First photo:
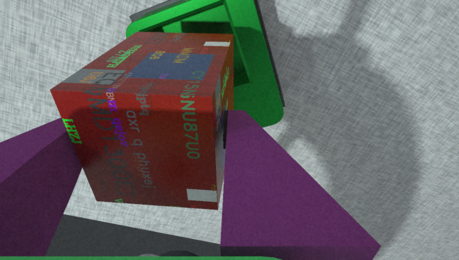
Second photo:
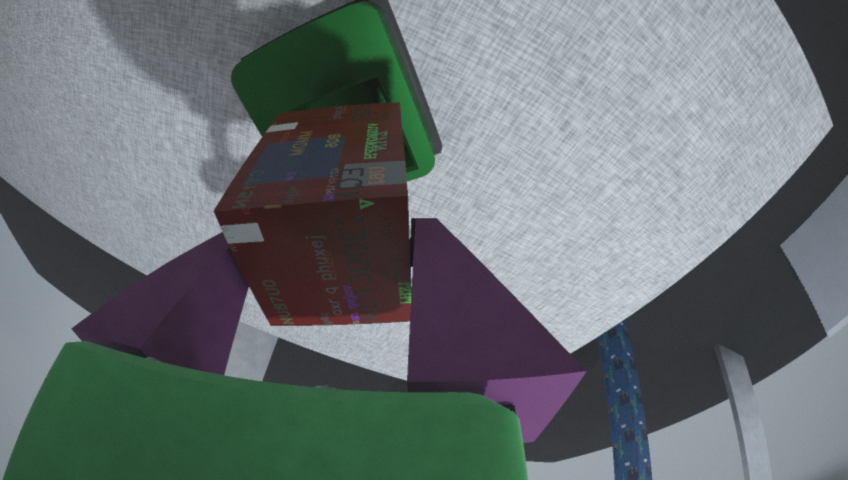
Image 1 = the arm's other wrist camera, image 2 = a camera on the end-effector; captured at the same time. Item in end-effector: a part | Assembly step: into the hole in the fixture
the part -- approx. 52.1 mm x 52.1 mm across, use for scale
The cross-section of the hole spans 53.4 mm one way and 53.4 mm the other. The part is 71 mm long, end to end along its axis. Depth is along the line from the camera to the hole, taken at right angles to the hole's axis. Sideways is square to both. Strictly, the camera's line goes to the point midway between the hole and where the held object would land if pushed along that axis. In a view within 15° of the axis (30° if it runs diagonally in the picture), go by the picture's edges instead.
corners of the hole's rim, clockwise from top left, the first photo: (142, 32), (223, 3), (249, 83), (179, 104)
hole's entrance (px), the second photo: (349, 141)
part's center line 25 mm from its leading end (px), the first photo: (177, 98)
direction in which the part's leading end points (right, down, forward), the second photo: [-0.09, -0.66, 0.74]
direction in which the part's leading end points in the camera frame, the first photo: [0.09, -0.55, 0.83]
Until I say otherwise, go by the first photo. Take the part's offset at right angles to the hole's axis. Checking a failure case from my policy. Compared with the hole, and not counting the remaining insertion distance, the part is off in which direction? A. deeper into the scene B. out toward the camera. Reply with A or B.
A
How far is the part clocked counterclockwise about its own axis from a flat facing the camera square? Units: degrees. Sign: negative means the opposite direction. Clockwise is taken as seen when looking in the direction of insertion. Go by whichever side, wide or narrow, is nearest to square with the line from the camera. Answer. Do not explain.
32
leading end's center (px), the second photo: (345, 159)
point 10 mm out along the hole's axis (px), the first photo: (196, 64)
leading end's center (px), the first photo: (189, 78)
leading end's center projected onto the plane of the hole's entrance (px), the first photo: (195, 63)
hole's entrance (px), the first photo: (198, 59)
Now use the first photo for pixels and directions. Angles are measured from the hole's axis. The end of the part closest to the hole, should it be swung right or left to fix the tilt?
It should be swung left.
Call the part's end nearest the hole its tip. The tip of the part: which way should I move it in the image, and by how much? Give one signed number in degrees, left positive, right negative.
3°
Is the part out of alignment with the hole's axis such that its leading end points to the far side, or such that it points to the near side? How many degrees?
2° to the near side
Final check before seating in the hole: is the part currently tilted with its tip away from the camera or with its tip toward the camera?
It is tilted with its tip 2° toward the camera.
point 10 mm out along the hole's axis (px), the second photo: (346, 150)
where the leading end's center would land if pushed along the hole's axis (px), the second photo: (353, 136)
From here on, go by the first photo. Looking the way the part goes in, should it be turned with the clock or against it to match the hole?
Against it
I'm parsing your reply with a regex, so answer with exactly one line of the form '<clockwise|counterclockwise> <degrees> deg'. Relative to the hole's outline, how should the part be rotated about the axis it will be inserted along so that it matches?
counterclockwise 19 deg
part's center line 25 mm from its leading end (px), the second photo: (338, 189)
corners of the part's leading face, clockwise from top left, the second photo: (280, 113), (400, 102), (403, 202), (302, 209)
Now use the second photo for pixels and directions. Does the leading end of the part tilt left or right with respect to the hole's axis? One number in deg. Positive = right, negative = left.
-3
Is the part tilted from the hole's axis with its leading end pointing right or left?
left
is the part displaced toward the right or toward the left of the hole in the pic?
toward the right
